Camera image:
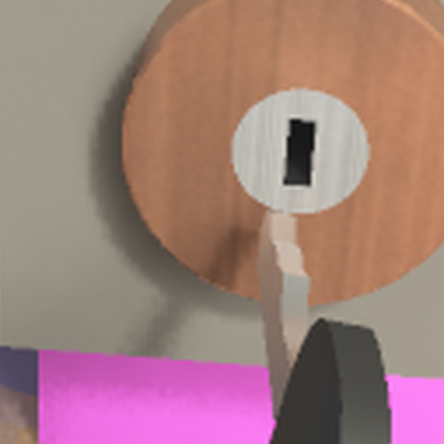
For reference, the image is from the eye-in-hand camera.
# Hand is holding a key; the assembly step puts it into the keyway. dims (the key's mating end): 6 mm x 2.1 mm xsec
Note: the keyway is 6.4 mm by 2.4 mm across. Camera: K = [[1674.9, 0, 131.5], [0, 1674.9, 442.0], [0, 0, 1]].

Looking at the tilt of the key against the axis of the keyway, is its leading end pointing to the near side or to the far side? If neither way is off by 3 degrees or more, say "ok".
ok

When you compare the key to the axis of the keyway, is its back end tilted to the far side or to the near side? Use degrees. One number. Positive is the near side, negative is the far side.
2

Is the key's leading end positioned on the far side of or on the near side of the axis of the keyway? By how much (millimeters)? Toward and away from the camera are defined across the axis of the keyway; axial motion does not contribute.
far side, 3.4 mm

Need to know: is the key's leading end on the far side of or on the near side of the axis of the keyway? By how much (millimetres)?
far side, 3.4 mm

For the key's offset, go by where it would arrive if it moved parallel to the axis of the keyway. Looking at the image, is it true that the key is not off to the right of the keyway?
Yes

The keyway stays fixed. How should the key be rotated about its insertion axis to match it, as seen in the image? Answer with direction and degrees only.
counterclockwise 10 degrees

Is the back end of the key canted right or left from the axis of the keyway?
right
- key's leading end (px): [275, 221]
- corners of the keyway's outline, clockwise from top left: [289, 118], [316, 120], [310, 186], [283, 184]
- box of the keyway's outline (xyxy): [283, 118, 316, 186]
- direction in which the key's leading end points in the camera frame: [0.01, -0.55, 0.83]
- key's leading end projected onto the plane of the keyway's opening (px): [277, 187]
